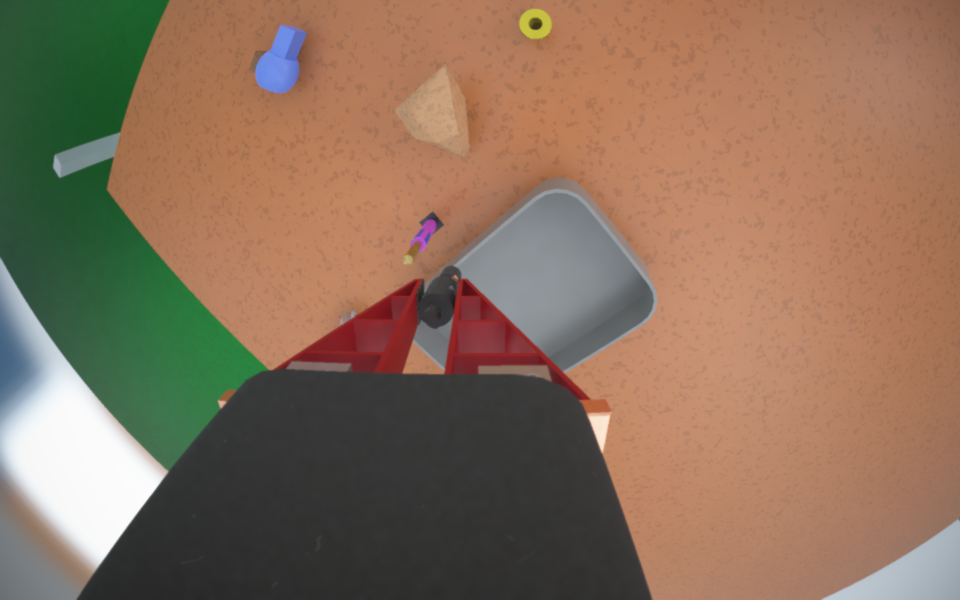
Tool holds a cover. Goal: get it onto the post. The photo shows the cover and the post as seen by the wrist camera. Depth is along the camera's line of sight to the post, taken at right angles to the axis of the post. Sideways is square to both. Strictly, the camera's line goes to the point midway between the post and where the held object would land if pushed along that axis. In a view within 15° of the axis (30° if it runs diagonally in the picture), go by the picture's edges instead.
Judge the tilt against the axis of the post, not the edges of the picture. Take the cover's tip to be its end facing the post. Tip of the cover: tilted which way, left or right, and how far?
4° to the right

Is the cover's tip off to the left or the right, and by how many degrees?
The right, 4°

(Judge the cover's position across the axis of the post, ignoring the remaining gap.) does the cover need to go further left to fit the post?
yes

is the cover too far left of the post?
no
